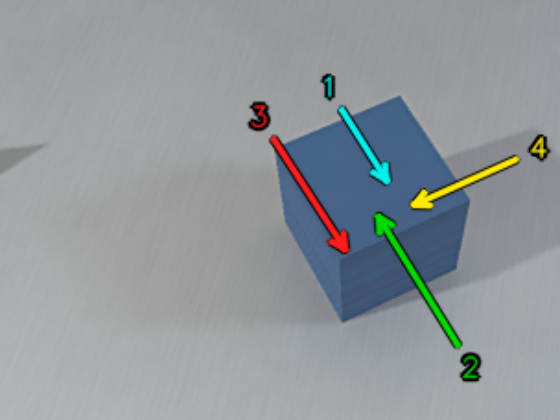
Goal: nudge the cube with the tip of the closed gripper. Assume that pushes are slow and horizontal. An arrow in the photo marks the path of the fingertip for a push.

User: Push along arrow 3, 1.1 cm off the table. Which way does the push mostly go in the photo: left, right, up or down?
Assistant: down

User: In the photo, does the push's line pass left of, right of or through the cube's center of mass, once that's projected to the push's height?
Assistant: Left of it

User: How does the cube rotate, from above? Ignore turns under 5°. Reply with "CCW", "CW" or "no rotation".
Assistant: CCW
